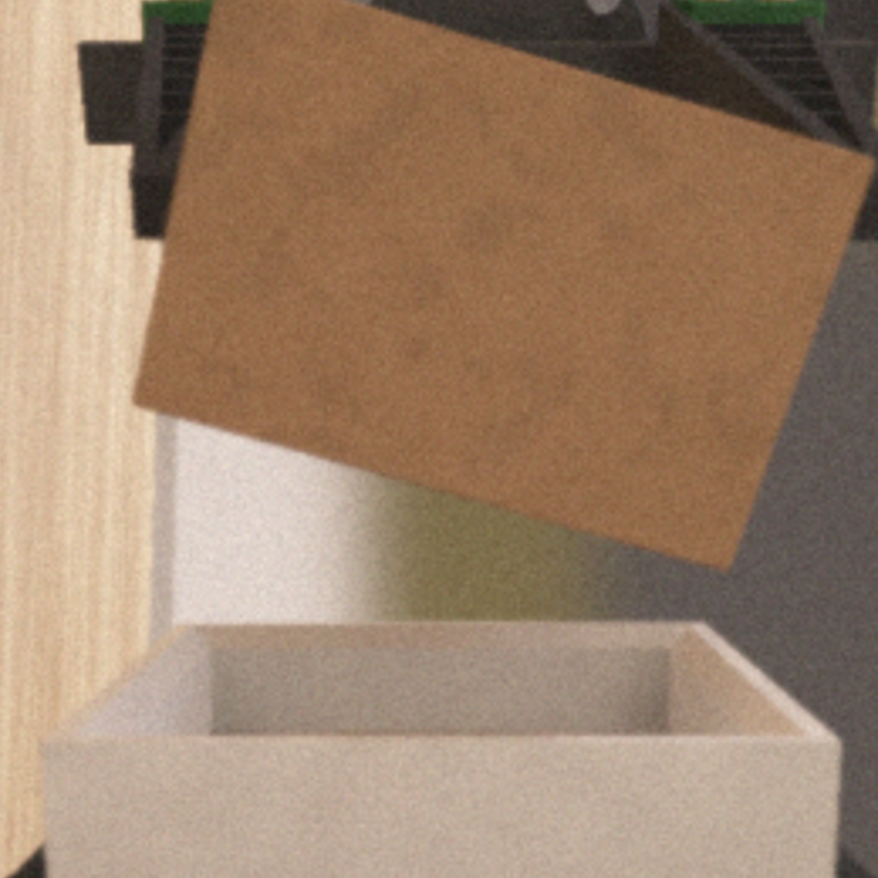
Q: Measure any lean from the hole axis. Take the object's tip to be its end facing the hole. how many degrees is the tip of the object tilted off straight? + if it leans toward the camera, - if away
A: -10°
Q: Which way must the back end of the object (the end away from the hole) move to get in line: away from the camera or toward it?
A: Away from the camera
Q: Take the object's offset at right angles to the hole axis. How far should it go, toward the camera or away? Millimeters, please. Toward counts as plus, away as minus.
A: +7.2 mm
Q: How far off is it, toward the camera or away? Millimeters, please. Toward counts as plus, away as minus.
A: -7.2 mm
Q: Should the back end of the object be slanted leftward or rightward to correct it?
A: It should be slanted leftward.
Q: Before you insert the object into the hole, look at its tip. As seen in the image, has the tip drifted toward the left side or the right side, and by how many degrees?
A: The left side, 16 degrees
